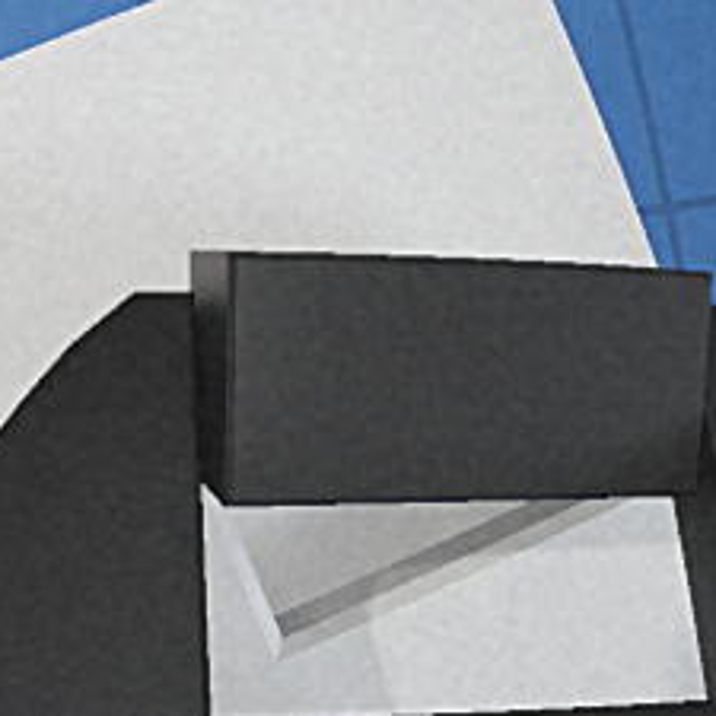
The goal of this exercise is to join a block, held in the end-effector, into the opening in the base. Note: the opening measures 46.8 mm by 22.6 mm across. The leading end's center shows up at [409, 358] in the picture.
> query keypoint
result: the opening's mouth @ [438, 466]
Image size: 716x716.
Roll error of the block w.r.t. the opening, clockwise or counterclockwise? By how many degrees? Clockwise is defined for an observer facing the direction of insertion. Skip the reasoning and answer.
23 deg clockwise
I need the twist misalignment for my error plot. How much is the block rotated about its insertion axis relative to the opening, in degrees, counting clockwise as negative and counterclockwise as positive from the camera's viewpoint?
-23°
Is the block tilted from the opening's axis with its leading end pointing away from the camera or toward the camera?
Toward
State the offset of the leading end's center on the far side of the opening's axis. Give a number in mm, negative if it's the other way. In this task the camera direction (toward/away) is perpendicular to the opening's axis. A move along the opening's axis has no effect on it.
-8.6
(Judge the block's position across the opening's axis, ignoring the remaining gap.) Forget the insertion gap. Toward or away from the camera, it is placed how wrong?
Too much toward the camera
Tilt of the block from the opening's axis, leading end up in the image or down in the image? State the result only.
Up
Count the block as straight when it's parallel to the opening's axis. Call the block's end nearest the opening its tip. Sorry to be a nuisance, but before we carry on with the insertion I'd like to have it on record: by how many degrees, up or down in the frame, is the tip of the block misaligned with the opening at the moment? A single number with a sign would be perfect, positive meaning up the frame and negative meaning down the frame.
+4°
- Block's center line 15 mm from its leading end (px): [463, 375]
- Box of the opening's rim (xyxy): [206, 295, 646, 642]
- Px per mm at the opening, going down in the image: 9.0
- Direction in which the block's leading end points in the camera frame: [-0.18, -0.22, 0.96]
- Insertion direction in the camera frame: [-0.12, -0.14, 0.98]
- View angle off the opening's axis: 18 deg
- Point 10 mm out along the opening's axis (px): [466, 474]
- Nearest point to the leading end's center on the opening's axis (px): [470, 476]
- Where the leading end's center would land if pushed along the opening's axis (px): [381, 357]
